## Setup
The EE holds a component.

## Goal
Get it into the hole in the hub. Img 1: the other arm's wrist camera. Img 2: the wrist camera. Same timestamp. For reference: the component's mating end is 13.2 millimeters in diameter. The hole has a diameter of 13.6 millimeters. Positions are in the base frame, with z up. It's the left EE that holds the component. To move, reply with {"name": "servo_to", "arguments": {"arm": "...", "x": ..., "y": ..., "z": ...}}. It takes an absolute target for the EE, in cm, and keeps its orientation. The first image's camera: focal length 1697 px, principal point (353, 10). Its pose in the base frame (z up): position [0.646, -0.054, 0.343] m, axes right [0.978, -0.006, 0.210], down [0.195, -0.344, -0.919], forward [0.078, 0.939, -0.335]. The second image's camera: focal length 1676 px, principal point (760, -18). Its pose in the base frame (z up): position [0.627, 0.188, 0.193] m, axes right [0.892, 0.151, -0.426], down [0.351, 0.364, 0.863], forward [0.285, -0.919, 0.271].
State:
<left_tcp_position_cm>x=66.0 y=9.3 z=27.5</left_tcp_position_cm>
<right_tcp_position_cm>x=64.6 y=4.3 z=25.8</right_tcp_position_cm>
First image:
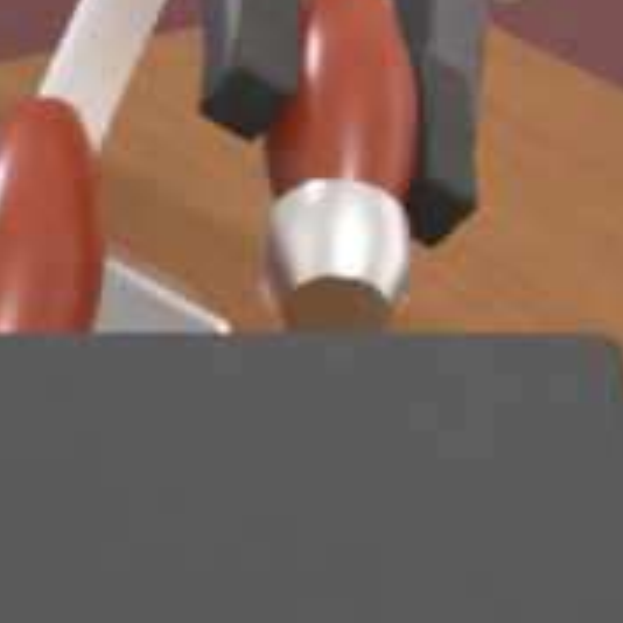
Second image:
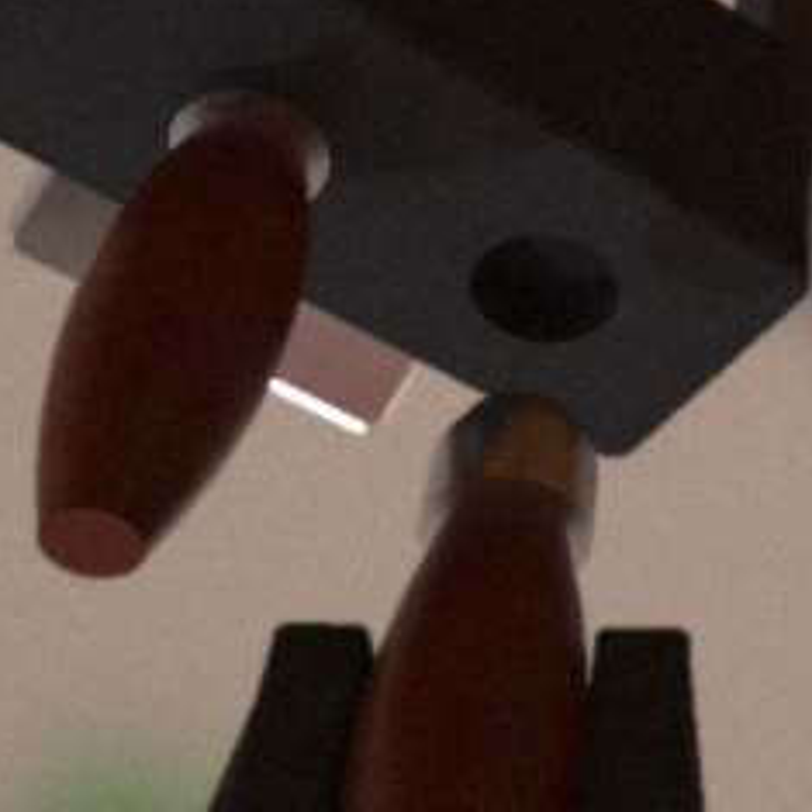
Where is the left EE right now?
x=66.0 y=9.3 z=27.5
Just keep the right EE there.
{"name": "servo_to", "arguments": {"arm": "right", "x": 64.6, "y": 4.3, "z": 25.8}}
